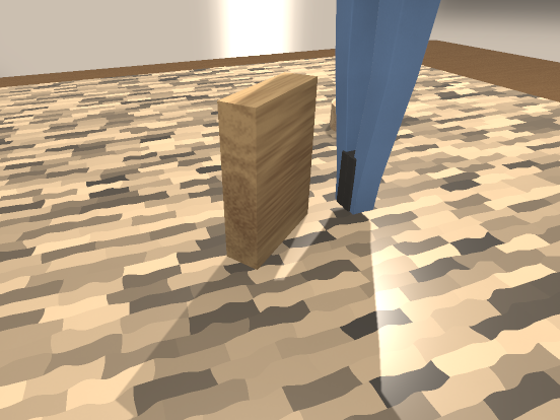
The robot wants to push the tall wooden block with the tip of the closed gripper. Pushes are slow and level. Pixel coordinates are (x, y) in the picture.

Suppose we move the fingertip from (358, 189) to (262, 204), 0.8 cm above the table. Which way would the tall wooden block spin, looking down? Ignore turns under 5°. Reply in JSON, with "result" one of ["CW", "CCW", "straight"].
{"result": "CCW"}
